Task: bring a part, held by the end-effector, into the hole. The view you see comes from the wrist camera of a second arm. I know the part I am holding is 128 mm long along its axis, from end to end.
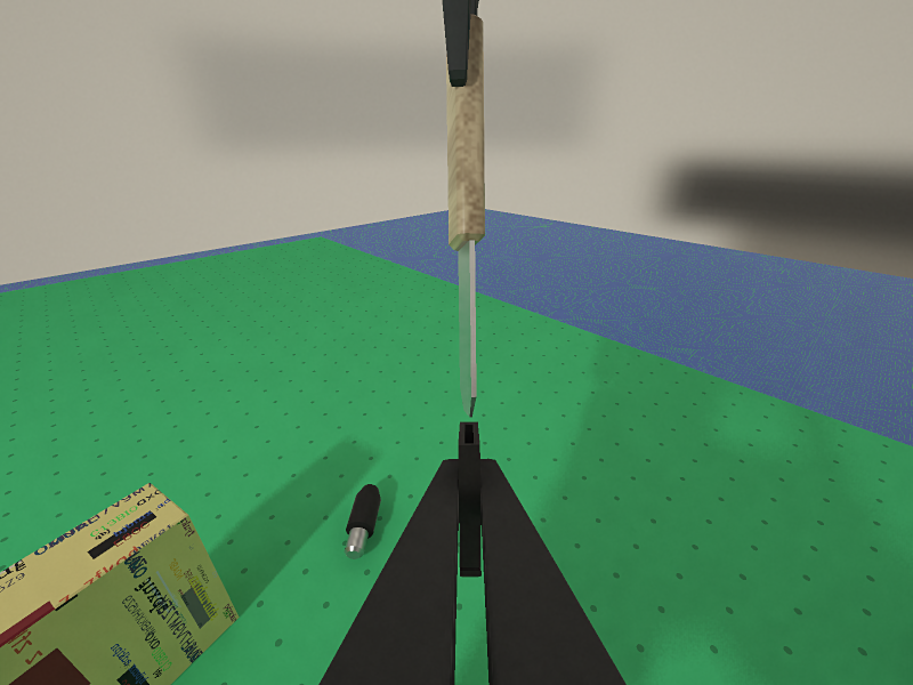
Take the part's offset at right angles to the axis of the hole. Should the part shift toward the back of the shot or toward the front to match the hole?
Toward the front

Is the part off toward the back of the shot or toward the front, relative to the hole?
Toward the back
